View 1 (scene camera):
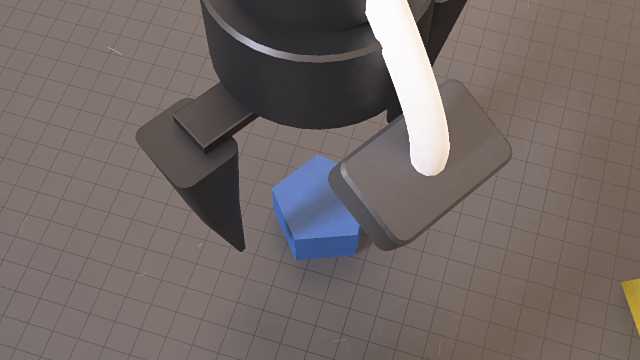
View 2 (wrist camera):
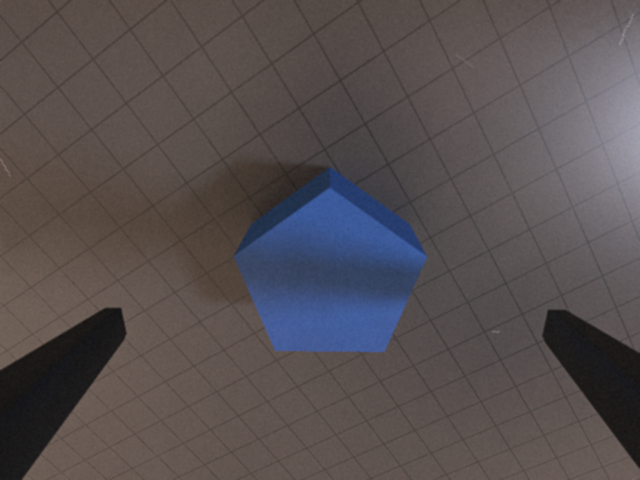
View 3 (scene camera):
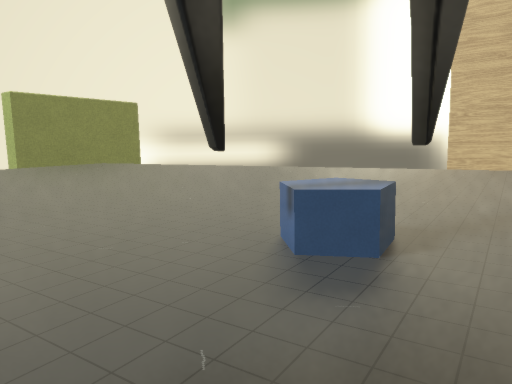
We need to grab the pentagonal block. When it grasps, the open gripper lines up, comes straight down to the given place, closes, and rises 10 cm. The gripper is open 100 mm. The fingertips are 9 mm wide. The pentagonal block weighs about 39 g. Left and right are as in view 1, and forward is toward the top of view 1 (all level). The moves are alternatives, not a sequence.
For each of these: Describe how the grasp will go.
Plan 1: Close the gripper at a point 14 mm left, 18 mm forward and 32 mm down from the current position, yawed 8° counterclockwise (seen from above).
It slips out as the fingers close.
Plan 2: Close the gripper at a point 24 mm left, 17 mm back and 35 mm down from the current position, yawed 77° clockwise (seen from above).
A finger catches its edge, and pushes it aside.
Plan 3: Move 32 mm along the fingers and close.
It's held firmly, and lifts cleanly.
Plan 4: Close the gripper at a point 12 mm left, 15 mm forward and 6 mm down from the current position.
The fingers miss it, and close on air.
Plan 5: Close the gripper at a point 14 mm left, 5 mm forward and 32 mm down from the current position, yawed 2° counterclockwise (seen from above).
It's held firmly, and lifts cleanly.
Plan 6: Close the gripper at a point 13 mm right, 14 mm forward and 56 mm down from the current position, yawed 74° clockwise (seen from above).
A finger hits the table on the way in.
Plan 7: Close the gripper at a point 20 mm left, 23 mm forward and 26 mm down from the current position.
The fingers miss it, and close on air.
